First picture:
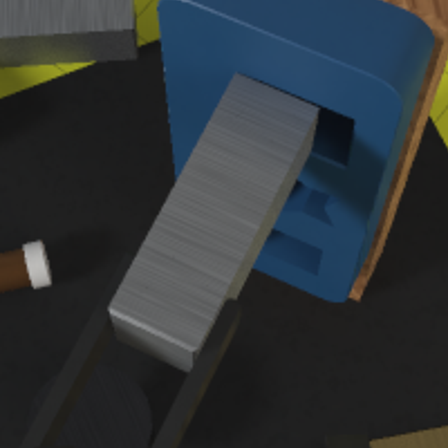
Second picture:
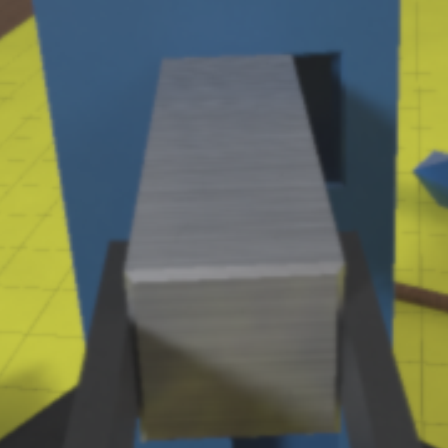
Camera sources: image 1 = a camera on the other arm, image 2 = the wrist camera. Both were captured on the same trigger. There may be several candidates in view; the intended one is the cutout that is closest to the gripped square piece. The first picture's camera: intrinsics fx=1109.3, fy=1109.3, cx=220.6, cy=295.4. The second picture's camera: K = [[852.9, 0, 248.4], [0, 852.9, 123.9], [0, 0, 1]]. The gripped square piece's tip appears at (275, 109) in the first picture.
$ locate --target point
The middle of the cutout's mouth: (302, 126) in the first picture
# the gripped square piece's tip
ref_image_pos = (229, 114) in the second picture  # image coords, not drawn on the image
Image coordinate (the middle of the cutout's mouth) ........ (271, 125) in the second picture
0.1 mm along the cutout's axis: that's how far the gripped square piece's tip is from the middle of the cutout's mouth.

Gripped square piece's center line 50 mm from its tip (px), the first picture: (192, 269)
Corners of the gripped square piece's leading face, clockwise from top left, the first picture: (239, 72), (317, 106), (309, 144), (237, 113)
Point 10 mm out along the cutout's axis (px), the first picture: (287, 157)
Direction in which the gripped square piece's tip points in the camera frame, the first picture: [0.43, -0.85, 0.30]
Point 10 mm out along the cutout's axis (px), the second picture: (274, 147)
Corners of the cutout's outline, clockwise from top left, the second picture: (196, 63), (341, 54), (342, 184), (206, 192)
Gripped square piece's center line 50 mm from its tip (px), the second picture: (234, 255)
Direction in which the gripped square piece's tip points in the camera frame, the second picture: [-0.04, -0.39, 0.92]
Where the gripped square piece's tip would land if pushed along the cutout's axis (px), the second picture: (229, 113)
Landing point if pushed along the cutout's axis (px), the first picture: (276, 109)

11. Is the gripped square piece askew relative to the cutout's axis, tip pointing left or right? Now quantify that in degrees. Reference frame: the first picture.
0°

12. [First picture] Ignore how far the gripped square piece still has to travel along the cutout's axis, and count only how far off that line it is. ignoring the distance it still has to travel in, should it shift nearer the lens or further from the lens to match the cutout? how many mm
further from the lens, 2 mm

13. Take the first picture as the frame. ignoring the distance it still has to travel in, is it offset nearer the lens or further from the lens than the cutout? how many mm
nearer the lens, 2 mm

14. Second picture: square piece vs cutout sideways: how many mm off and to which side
8 mm, left

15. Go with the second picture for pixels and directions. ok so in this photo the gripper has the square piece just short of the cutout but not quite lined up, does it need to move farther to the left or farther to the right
farther to the right
